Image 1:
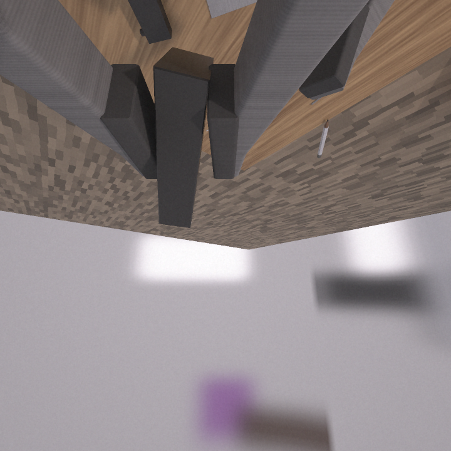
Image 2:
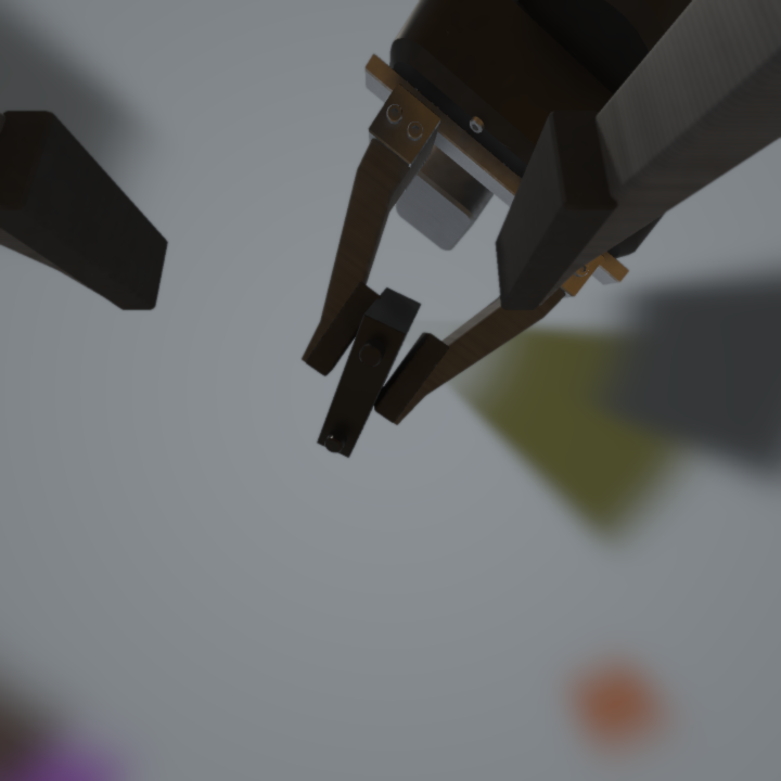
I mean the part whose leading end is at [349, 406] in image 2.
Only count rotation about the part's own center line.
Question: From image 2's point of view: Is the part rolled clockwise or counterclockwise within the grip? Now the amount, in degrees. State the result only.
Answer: counterclockwise, 11.9°

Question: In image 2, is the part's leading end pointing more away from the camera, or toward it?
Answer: toward

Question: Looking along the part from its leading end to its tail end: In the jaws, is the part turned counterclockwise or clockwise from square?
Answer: counterclockwise
